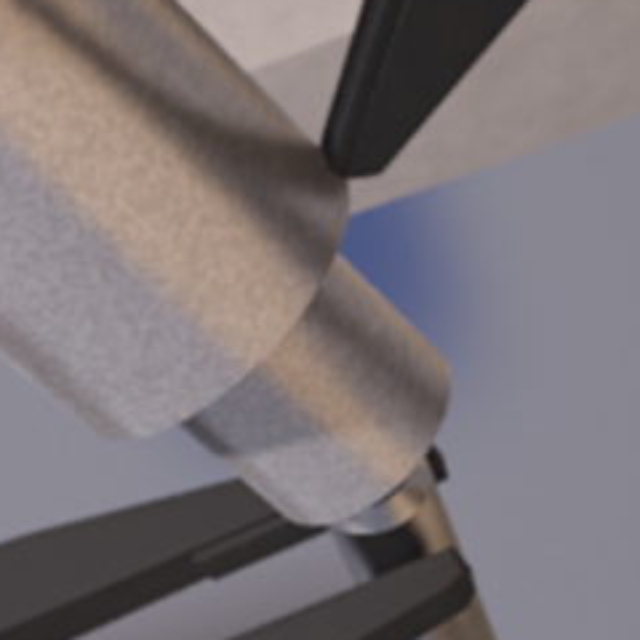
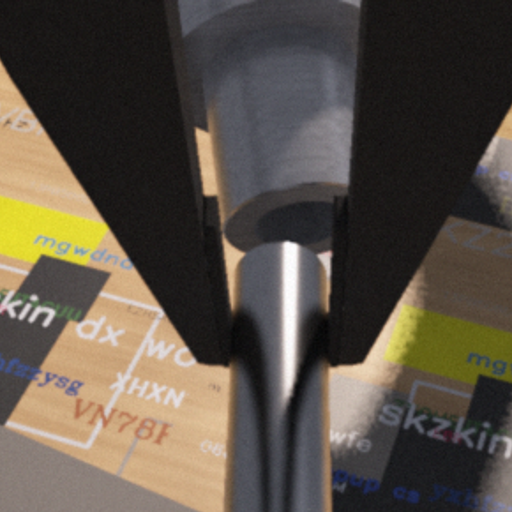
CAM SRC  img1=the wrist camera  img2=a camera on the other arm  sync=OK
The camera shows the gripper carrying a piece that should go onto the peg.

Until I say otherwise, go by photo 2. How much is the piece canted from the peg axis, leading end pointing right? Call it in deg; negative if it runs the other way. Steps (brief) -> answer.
Leading end at [301, 224]
30 mm back along its center line: [274, 41]
If it were straight, that would be at [301, 95]
The difference has a component of 26.6 px left
At about 6.37 px/mm, that's 26.6 / 6.37 = 4.2 mm
Its back end leans asin(4.2 / 30) = 8° that way, so its leading end points right
Answer: +8

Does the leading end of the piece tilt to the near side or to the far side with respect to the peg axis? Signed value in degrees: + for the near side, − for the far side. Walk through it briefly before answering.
Leading end at [301, 224]
30 mm back along its center line: [274, 41]
If it were straight, that would be at [301, 95]
The difference has a component of 63.2 px to the near side
At about 5.76 px/mm, that's 63.2 / 5.76 = 11.0 mm
Its back end leans asin(11.0 / 30) = 22° that way, so its leading end points to the far side
Answer: -22

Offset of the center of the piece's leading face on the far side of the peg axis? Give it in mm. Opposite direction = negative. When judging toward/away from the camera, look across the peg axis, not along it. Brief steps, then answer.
Photo 2: leading end at [301, 224], peg at [280, 267]
Photo 1: leading end at [359, 433], peg at [368, 475]
Let g be the gap along the axis, d the offset away from photo 2's camera, and s the offset to the right in photo 2
s ≈ 2.9 mm
In photo 2 it looks 6.1 mm out along the axis: 0.7 g - 0.72 d + 0.01 s = 6.1
In photo 1 it looks 0.9 mm across the axis (right is positive): 0.99 d - 0.15 s = 0.9
Solving: g = 10.1 mm, d = 1.3 mm
Answer: +1.3

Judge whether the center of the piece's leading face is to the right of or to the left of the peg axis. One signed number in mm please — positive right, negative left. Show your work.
Leading end at [301, 224], peg at [280, 267]
Gap along the axis ≈ 10.2 mm
Pushed straight on, it lands at [301, 274]
Its miss has a component of 20.7 px right
Scale that way ≈ 7.09 px/mm
Offset = 20.7 / 7.09 = 2.9 mm
Answer: +2.9

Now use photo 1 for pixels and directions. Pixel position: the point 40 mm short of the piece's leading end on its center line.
[94, 190]

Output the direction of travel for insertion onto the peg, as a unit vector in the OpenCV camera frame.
[0.40, 0.64, 0.65]

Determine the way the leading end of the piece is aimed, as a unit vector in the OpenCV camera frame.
[0.71, 0.58, 0.40]

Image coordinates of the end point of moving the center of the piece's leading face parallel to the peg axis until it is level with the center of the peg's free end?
[384, 491]

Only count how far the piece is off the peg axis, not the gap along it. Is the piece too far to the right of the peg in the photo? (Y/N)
Y

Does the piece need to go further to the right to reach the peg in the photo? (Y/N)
N

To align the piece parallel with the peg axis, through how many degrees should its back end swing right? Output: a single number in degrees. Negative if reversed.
+20

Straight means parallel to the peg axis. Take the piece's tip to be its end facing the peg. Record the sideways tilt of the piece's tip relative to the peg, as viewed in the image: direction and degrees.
Right, 20°
